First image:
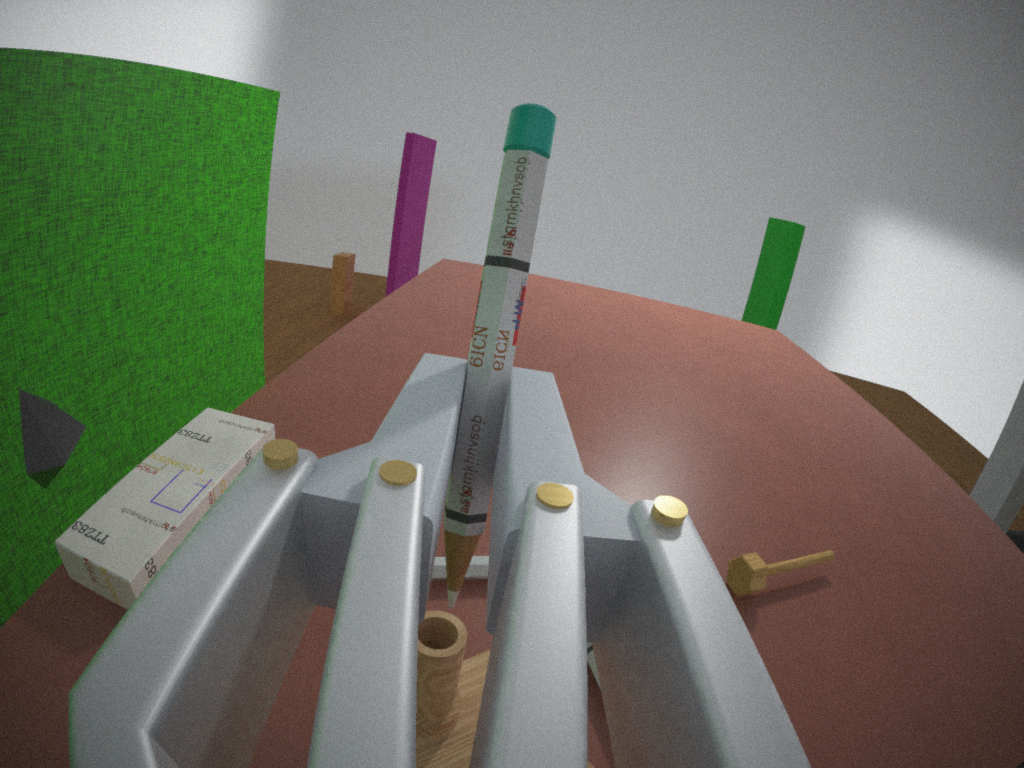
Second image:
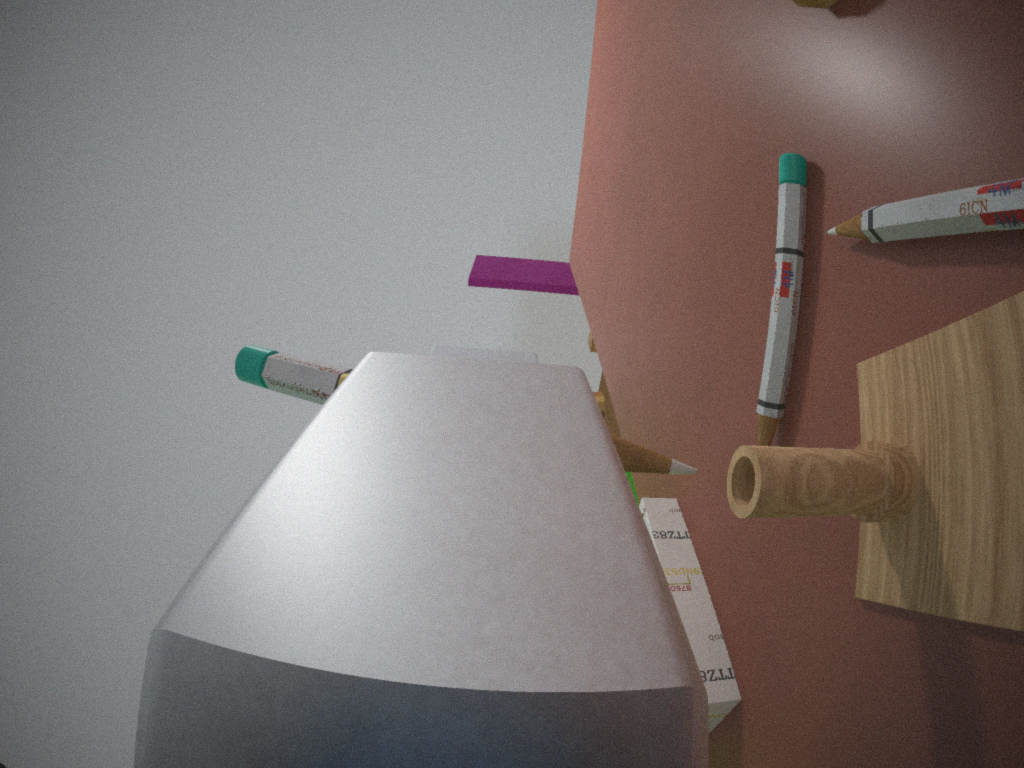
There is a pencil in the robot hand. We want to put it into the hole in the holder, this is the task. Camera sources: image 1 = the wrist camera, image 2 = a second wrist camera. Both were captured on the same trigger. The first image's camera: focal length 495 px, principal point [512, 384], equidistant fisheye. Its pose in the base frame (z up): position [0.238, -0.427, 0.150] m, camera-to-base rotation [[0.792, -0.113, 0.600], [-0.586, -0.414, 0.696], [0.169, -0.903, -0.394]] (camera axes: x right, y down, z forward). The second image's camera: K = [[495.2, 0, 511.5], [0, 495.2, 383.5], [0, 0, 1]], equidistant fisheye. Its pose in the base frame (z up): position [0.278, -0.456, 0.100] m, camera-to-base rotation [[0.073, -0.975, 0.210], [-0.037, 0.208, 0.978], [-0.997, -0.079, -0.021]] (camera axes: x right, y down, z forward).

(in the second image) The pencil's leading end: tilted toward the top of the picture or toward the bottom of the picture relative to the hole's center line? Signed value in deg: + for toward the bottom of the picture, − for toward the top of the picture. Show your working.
Leading end at [696, 471]
50 mm back along its center line: [450, 415]
If it were straight, that would be at [428, 454]
The difference has a component of 43.9 px toward the top of the picture
At about 5.2 px/mm, that's 43.9 / 5.2 = 8.4 mm
Its tail end leans asin(8.4 / 50) = 10° that way, so its leading end points toward the bottom of the picture
Answer: 10
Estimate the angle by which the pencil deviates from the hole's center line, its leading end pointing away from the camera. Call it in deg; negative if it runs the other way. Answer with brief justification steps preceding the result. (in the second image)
If it were straight, the pencil would be seen about 67° from end-on
It's seen about 81° from end-on
Its tail end leans 81 - 67 = 14° further from the camera, so its leading end points nearer to the camera
Answer: -14
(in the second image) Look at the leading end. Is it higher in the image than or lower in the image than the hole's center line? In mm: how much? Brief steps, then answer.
Leading end at [696, 471], hole at [742, 481]
Gap along the axis ≈ 11.3 mm
Pushed straight in, it lands at [747, 473]
Its miss has a component of 8.7 px toward the top of the picture
Scale that way ≈ 5.04 px/mm
Offset = 8.7 / 5.04 = 1.7 mm
Answer: 1.7 mm higher
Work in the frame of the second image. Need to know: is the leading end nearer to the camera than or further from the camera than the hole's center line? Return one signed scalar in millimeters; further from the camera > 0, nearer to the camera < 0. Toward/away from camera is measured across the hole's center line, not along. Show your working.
The second image: leading end at [696, 471], hole at [742, 481]
The first image: leading end at [450, 607], hole at [437, 632]
Let g be the gap along the axis, d the offset away from the second image's camera, and s the offset downward in the second image
s ≈ -1.7 mm
In the second image it looks 9.1 mm out along the axis: 0.88 g + 0.48 d = 9.1
In the first image it looks 2.4 mm across the axis (right is positive): -0.55 d - 0.84 s = 2.4
Solving: g = 11.3 mm, d = -1.8 mm
Answer: -1.8
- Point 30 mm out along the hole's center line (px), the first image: [448, 546]
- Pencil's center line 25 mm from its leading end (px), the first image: [466, 508]
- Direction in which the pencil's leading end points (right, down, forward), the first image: [-0.17, 0.98, 0.11]
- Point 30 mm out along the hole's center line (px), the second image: [598, 476]
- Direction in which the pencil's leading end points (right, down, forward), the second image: [0.95, 0.20, -0.24]
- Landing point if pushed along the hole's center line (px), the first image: [446, 635]
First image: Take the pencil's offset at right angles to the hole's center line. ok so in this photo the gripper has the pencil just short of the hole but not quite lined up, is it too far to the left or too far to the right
too far to the right
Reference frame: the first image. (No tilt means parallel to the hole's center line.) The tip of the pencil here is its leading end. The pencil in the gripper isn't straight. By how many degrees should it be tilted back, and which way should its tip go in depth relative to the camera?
17°, tip away from the camera
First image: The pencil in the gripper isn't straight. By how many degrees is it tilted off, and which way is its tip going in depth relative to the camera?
17°, tip toward the camera
